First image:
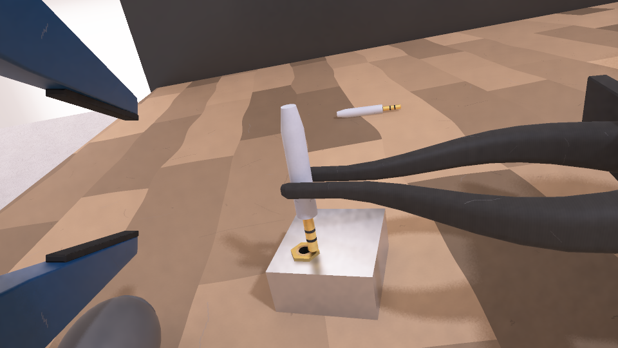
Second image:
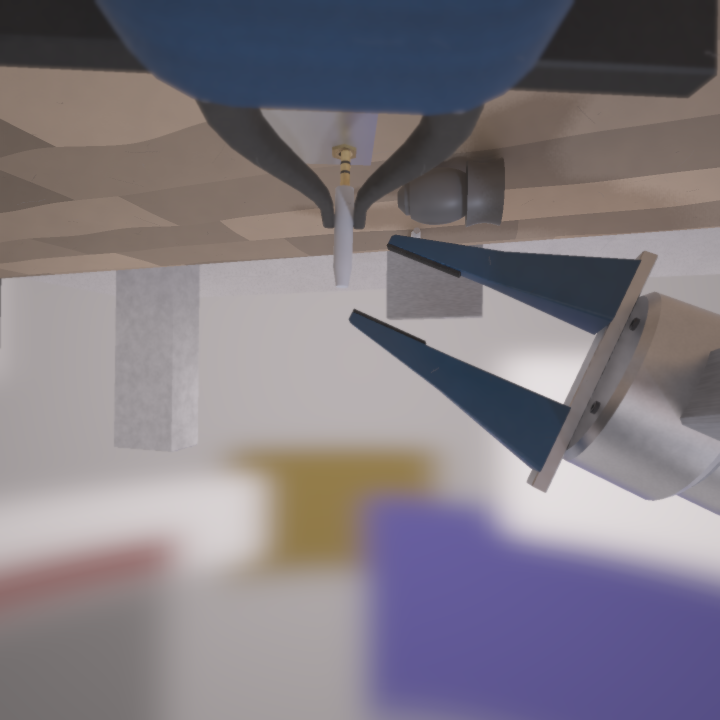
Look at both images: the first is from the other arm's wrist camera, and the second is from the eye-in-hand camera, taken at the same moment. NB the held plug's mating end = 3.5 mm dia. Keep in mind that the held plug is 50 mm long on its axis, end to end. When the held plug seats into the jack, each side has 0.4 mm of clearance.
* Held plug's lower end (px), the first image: [313, 250]
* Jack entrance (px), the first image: [304, 250]
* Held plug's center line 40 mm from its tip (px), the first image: [293, 138]
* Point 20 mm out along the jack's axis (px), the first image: [294, 199]
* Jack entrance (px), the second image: [344, 154]
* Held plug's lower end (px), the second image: [345, 151]
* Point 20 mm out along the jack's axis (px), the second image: [343, 207]
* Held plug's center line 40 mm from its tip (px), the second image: [342, 260]
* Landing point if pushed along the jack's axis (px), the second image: [345, 149]
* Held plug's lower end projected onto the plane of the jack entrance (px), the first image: [313, 251]

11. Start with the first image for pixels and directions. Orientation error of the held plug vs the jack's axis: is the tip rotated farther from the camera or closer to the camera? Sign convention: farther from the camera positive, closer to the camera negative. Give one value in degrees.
-1

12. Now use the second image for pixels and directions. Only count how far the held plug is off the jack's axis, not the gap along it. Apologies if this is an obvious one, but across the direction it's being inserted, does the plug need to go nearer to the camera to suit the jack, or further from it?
further

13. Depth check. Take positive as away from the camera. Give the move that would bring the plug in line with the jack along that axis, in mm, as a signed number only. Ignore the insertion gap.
+3

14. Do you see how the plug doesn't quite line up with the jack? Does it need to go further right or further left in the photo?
It needs to go further left.

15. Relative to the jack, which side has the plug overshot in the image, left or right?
Right
